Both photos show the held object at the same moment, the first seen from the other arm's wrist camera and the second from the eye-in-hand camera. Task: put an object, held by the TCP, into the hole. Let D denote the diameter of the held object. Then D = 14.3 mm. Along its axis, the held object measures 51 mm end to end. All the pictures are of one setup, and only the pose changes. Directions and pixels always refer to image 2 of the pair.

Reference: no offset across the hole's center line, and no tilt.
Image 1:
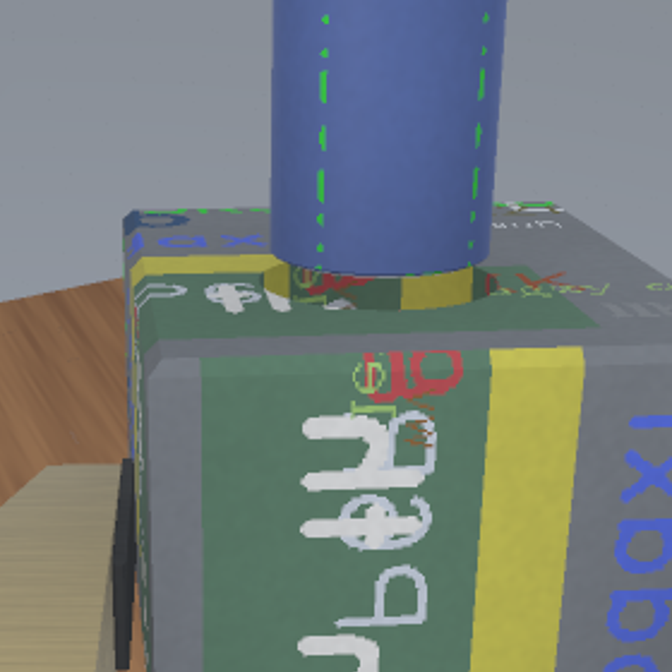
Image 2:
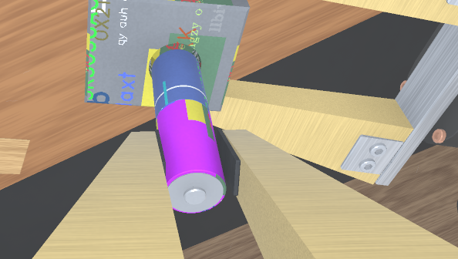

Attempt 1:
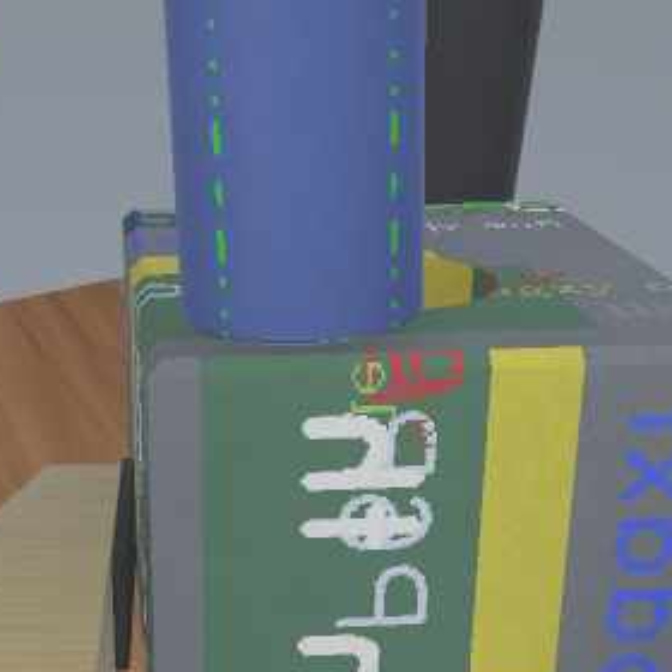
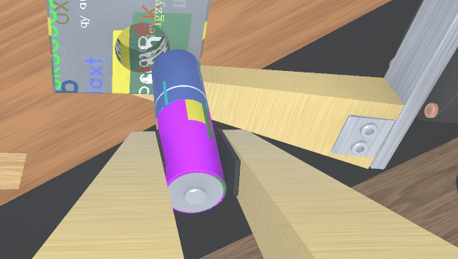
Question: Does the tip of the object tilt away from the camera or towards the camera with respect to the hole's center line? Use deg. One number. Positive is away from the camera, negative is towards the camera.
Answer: -2.3
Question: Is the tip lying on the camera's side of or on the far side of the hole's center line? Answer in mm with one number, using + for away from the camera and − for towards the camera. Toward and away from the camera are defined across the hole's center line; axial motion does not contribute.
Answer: 8
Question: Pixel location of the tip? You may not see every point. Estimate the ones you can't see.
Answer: (175, 69)
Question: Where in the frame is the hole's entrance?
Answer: (142, 48)
